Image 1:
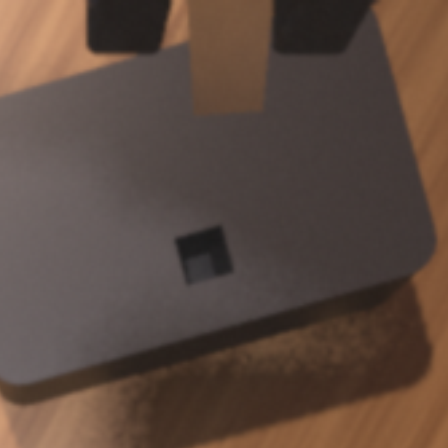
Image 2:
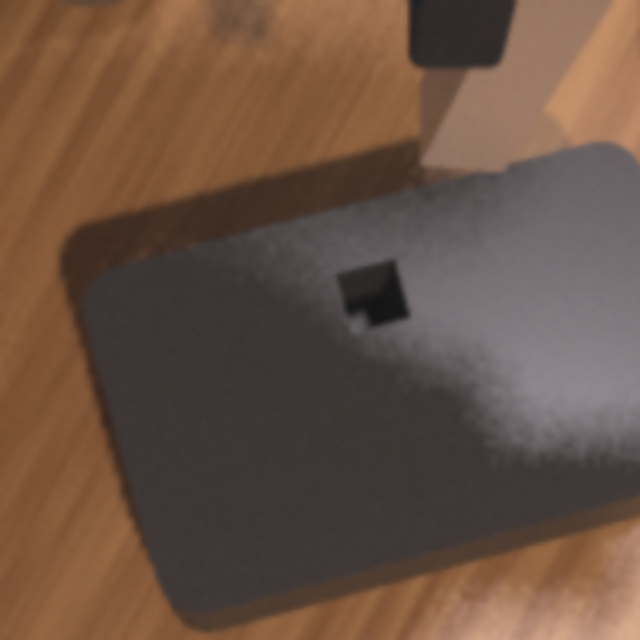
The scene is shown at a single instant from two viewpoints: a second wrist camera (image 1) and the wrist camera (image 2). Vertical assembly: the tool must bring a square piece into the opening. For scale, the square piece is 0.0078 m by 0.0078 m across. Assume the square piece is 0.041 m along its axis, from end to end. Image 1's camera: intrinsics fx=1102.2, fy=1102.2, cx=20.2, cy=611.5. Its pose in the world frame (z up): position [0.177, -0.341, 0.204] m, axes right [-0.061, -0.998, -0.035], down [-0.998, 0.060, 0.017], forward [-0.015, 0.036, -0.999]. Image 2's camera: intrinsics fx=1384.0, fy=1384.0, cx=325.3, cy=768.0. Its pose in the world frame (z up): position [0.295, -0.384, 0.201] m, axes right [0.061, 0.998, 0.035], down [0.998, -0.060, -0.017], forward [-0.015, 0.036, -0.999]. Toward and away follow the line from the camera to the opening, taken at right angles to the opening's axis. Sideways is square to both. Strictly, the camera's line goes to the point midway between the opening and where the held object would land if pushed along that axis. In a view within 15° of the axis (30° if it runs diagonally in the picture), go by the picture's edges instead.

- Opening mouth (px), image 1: (204, 255)
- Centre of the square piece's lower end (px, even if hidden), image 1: (228, 80)
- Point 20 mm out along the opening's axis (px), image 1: (222, 213)
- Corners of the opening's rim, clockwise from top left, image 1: (173, 238), (221, 224), (235, 272), (186, 286)
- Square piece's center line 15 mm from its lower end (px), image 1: (229, 17)
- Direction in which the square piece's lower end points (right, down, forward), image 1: [0.18, -0.04, 0.98]
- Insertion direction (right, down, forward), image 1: [0.03, -0.02, 1.00]
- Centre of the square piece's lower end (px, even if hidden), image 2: (460, 129)
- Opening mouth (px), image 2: (373, 295)
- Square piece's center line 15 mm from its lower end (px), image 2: (510, 37)
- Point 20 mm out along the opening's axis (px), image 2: (385, 234)
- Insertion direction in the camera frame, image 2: [-0.03, 0.02, 1.00]
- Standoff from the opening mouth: 53.6 mm
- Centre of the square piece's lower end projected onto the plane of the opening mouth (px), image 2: (406, 325)
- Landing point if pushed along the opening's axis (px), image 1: (178, 231)
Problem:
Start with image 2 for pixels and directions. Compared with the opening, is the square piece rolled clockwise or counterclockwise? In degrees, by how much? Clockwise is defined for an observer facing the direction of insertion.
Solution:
Clockwise, 15 degrees
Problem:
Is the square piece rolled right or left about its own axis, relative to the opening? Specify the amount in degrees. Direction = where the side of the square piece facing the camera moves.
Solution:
Left, 15 degrees
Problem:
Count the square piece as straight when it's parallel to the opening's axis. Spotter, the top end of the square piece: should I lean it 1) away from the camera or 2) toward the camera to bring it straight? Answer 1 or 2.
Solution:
2
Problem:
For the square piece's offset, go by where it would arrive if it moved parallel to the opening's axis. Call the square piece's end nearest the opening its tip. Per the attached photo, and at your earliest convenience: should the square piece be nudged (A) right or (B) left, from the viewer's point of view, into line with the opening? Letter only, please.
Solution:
B
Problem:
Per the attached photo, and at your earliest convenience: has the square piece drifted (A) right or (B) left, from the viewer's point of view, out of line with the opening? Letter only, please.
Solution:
A
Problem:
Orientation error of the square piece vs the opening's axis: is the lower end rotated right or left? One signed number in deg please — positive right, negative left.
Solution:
-8
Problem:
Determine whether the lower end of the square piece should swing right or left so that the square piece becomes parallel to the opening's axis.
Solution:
Right
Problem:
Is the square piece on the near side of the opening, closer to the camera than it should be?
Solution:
Yes
